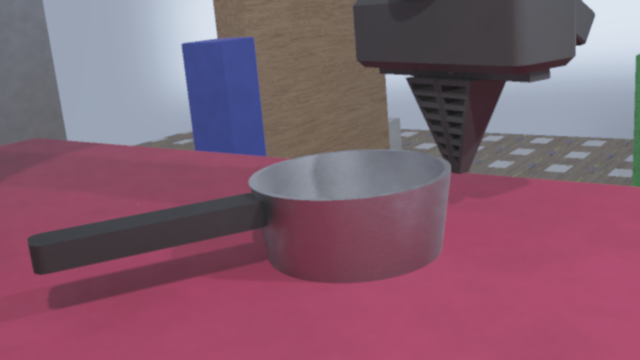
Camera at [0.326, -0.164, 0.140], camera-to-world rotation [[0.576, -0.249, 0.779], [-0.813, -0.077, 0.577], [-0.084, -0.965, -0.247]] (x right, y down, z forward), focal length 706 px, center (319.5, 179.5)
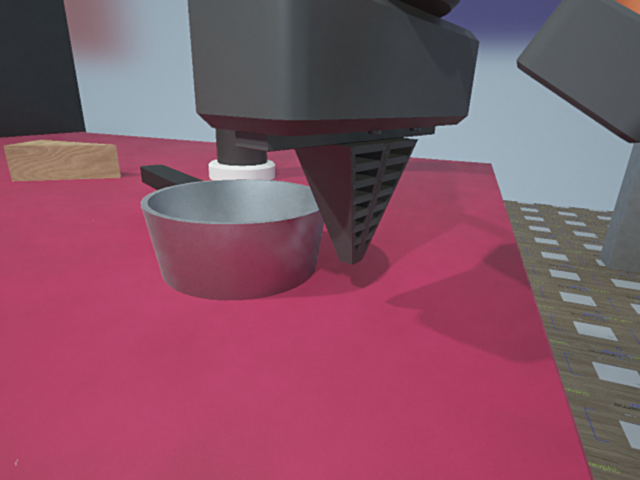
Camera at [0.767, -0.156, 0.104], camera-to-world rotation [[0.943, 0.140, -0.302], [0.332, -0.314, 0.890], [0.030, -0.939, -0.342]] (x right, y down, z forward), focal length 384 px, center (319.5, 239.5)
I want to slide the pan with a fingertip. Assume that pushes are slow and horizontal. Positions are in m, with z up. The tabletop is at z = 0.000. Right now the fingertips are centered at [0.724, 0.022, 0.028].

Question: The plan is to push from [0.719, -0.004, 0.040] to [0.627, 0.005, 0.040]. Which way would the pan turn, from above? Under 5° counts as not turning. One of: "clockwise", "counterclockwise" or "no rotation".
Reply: clockwise
